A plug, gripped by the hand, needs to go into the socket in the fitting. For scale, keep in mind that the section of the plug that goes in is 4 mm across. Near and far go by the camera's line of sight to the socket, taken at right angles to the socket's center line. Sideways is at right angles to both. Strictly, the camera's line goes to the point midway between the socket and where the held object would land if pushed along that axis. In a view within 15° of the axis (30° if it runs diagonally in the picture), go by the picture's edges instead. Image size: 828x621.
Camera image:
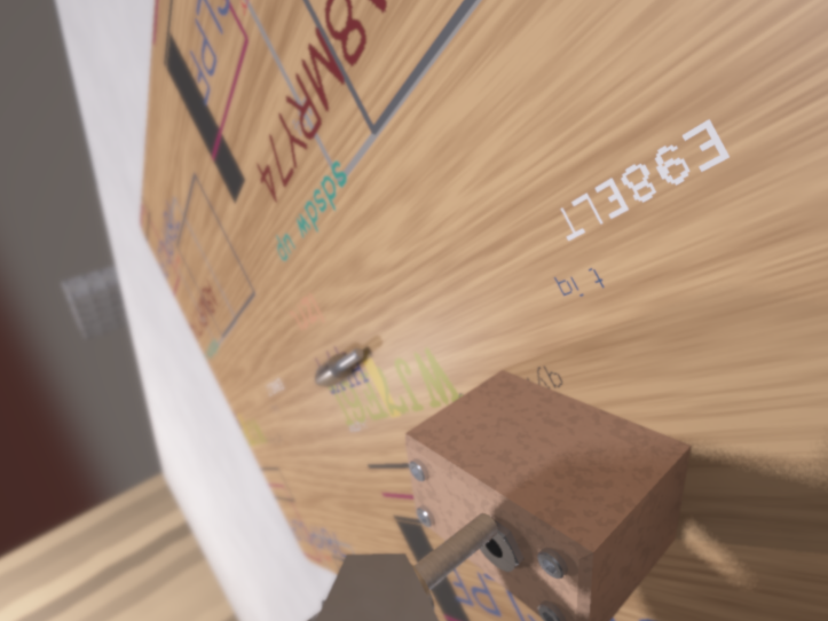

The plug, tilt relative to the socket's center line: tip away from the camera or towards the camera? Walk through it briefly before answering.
If it were straight, the plug would be seen about 61° from end-on
It's seen about 55° from end-on
Its rear end leans 61 - 55 = 6° towards the camera, so its tip points away from the camera
=> away
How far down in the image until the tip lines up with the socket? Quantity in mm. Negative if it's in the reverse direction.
3.1
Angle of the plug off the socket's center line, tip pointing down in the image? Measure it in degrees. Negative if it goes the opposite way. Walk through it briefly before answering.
Tip at (490, 522)
10 mm back along its center line: (448, 555)
If it were straight, that would be at (448, 559)
The difference has a component of 2.0 px up in the image
At about 7.07 px/mm, that's 2.0 / 7.07 = 0.3 mm
Its rear end leans asin(0.3 / 10) = 2° that way, so its tip points down in the image
=> 2
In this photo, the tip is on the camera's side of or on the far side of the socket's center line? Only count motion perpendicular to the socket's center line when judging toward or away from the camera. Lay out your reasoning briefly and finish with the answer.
Tip at (490, 522), socket at (492, 546)
Gap along the axis ≈ 2.5 mm
Pushed straight in, it lands at (499, 513)
Its miss has a component of 26.4 px towards the camera
Scale that way ≈ 2.81 px/mm
Offset = 26.4 / 2.81 = 9.4 mm
=> camera's side
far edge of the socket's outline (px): (488, 550)
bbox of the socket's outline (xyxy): [483, 535, 503, 557]
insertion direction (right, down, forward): [0.78, -0.38, 0.50]
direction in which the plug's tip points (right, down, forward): [0.78, -0.30, 0.56]
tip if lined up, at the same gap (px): (483, 554)
